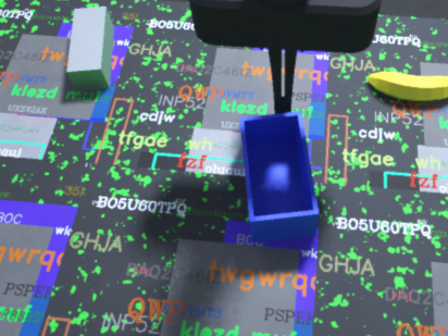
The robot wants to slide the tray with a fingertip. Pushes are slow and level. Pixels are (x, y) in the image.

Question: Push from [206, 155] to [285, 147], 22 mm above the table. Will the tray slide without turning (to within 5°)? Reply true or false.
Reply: false
